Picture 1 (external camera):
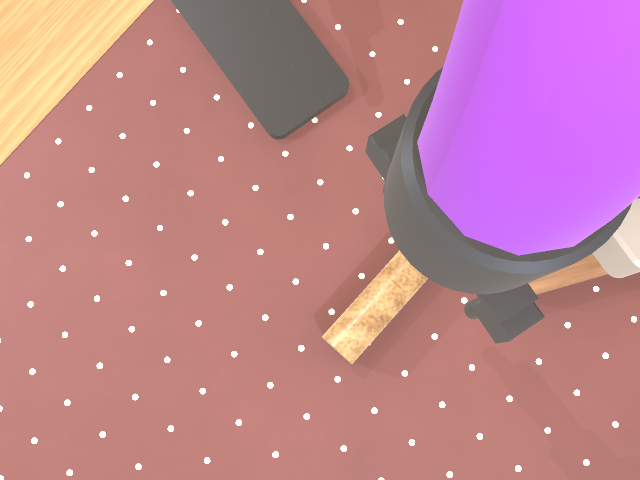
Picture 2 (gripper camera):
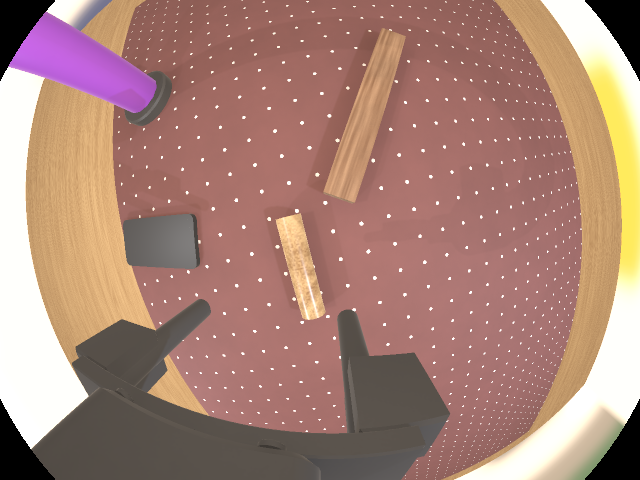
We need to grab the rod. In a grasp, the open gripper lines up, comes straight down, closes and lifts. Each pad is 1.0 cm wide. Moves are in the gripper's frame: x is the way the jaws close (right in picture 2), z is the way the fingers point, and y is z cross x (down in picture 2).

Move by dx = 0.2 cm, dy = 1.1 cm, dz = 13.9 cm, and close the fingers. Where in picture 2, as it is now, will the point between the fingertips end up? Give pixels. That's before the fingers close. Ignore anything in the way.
(302, 267)

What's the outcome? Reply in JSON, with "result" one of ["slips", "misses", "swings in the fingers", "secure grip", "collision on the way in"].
{"result": "secure grip"}

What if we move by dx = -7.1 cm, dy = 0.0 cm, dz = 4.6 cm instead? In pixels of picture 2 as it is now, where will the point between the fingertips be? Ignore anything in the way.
(194, 278)

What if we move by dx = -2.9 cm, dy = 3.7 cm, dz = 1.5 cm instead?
(234, 352)

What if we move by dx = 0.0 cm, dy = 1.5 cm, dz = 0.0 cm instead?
(271, 342)

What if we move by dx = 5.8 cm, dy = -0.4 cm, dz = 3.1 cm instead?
(378, 289)

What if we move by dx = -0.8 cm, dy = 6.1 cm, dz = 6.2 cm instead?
(281, 346)

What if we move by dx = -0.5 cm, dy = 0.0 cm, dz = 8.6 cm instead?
(288, 269)

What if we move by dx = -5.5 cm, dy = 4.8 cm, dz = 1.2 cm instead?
(200, 360)
